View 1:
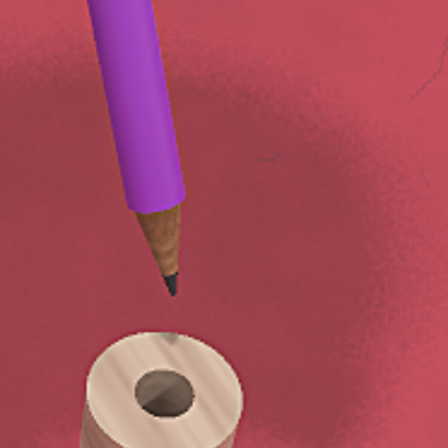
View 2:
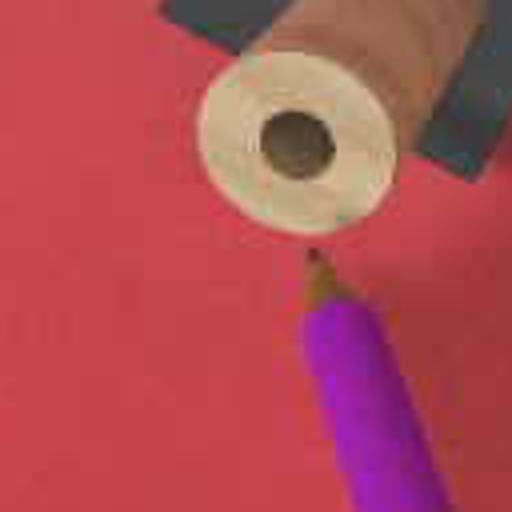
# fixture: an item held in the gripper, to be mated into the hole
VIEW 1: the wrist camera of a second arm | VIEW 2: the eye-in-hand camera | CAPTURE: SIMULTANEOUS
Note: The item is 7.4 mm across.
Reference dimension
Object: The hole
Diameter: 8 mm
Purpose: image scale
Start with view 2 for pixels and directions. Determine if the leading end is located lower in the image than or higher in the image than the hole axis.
lower
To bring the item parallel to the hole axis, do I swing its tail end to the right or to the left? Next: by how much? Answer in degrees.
24° left
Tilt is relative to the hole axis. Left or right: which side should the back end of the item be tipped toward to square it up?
Left
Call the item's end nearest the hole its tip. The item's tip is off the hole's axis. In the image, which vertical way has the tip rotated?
Up
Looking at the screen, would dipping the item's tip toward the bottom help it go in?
Yes
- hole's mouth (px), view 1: [164, 393]
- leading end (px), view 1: [173, 294]
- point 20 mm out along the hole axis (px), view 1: [183, 297]
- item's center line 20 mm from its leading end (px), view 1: [147, 152]
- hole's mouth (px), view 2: [297, 145]
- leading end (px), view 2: [311, 248]
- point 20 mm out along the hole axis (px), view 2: [237, 224]
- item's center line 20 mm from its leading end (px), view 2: [355, 373]
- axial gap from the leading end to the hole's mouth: 11 mm
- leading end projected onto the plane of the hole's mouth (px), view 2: [339, 202]
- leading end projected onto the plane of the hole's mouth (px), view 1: [163, 348]
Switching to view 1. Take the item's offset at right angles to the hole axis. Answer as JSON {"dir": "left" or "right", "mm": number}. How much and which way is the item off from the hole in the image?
{"dir": "left", "mm": 1}
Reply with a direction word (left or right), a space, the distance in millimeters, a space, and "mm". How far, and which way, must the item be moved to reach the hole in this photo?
right 1 mm
